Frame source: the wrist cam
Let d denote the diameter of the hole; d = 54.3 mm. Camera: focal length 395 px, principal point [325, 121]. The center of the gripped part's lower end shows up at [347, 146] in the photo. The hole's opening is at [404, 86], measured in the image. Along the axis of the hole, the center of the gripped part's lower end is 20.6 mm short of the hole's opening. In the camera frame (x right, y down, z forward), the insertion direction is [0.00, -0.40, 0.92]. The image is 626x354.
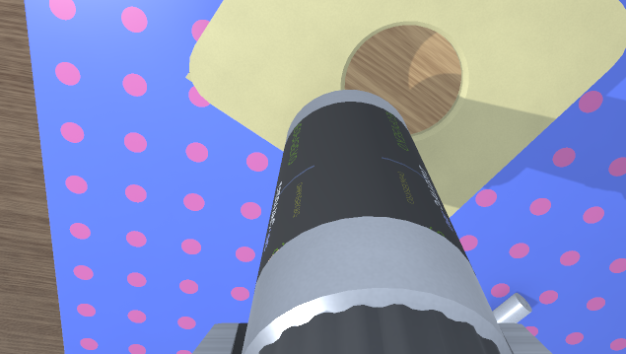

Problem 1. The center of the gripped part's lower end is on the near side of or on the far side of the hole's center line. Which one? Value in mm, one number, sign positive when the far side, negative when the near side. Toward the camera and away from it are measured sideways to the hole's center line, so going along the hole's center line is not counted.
10.4

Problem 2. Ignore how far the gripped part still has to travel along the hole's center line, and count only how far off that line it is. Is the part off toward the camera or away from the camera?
away from the camera
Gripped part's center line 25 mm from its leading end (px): [350, 176]
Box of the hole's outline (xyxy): [345, 25, 463, 139]
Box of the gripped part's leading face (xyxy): [290, 92, 403, 193]
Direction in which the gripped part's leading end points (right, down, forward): [0.00, -0.40, 0.92]
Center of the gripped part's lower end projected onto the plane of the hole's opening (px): [345, 126]
